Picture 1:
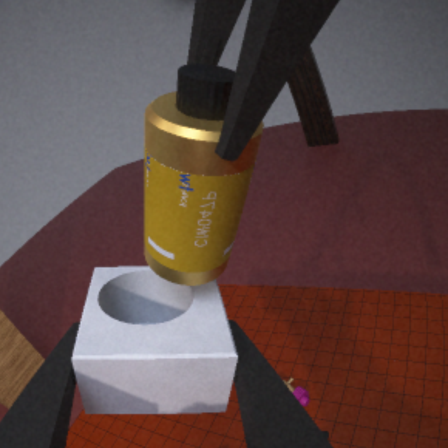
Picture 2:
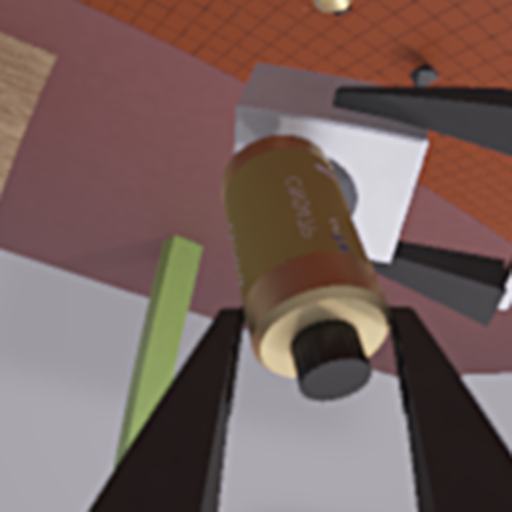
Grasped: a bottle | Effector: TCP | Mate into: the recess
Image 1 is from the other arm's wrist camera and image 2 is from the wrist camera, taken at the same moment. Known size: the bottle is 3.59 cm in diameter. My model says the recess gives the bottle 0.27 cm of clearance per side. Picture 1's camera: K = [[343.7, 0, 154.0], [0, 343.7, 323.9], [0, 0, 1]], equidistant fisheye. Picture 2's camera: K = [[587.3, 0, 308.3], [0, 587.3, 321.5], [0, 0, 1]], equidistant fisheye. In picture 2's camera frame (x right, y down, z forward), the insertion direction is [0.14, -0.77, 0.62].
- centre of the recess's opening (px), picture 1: (145, 294)
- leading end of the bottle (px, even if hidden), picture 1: (186, 255)
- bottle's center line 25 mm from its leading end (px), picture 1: (192, 210)
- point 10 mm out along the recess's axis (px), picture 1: (144, 274)
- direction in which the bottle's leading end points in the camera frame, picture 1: [-0.02, 0.51, 0.86]
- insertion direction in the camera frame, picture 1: [0.01, 0.78, 0.63]
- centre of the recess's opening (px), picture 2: (301, 195)
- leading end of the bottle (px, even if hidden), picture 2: (275, 177)
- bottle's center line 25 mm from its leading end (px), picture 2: (290, 228)
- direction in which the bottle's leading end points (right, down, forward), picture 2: [-0.22, -0.77, 0.60]
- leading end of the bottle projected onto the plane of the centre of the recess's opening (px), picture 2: (283, 152)
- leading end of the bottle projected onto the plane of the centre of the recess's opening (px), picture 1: (185, 283)
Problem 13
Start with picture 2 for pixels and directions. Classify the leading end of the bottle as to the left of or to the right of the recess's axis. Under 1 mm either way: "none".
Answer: left
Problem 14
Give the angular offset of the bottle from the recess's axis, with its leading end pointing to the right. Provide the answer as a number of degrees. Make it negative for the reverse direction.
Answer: -20
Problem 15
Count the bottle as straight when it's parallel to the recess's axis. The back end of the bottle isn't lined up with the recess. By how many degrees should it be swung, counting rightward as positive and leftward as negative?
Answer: -20°
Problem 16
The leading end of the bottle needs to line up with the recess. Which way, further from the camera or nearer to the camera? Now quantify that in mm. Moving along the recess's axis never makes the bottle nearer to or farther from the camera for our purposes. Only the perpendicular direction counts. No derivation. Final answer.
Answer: further, 16.8 mm
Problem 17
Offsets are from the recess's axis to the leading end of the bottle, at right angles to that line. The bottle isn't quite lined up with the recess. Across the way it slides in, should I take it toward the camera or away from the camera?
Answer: away
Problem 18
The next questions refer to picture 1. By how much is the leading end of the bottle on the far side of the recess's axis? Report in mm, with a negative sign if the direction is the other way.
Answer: 9.2
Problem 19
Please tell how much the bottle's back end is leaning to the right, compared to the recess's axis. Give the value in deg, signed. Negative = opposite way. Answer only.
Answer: 2
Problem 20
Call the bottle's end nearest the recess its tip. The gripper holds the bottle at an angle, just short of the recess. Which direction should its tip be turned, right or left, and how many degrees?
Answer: Right, 2 degrees
